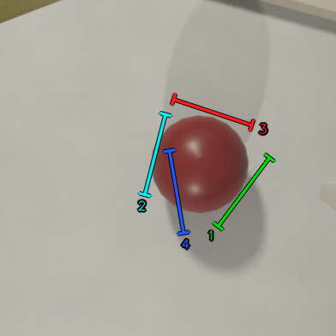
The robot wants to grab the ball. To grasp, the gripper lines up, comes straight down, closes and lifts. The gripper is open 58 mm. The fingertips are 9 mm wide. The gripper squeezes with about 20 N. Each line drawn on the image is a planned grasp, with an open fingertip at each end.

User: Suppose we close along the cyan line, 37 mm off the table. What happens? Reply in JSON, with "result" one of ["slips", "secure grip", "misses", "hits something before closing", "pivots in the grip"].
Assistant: {"result": "slips"}
